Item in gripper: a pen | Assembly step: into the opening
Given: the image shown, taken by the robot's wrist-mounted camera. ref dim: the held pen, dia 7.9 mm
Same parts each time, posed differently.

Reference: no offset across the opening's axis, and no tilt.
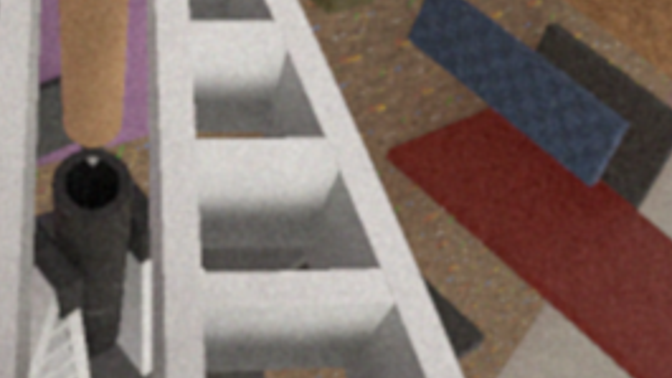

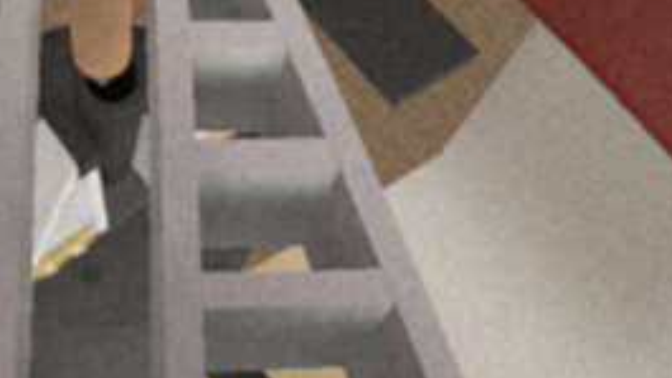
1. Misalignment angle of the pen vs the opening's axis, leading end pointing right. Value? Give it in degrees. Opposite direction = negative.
1
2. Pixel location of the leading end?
(102, 80)
